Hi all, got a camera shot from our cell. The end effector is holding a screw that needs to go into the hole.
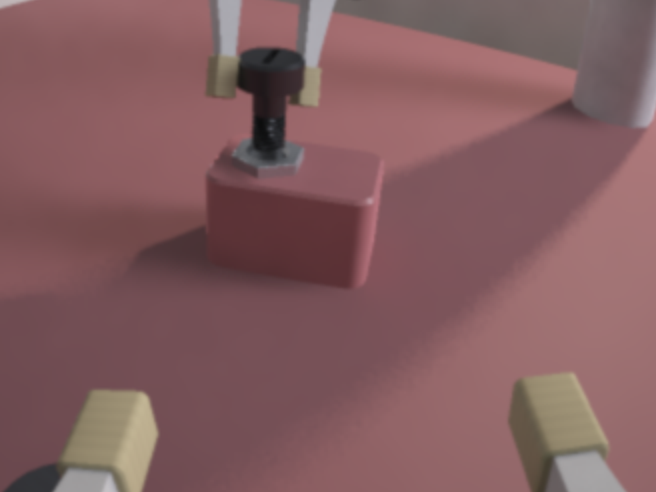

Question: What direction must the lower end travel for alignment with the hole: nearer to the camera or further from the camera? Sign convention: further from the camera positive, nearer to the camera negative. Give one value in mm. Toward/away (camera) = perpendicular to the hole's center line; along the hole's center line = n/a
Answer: 0.0

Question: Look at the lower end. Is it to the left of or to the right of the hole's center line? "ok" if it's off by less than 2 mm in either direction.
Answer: ok

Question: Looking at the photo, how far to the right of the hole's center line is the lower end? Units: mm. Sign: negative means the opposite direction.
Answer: -0.1

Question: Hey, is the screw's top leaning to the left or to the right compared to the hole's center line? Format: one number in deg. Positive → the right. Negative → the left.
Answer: 0

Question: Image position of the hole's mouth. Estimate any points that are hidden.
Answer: (268, 150)

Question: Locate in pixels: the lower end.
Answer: (268, 146)

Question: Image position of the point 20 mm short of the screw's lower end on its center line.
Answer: (269, 106)

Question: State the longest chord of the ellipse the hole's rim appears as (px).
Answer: 35 px

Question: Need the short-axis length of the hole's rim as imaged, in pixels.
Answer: 16 px

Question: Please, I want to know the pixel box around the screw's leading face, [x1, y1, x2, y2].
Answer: [252, 139, 283, 153]

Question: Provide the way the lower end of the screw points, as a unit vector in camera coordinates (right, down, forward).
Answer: [-0.07, 0.88, 0.47]

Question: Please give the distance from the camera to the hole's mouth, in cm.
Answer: 29.8 cm

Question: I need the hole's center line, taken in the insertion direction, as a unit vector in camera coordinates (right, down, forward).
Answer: [-0.07, 0.88, 0.47]

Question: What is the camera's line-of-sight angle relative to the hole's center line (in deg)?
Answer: 63°

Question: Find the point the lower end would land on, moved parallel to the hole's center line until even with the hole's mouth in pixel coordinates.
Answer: (268, 150)
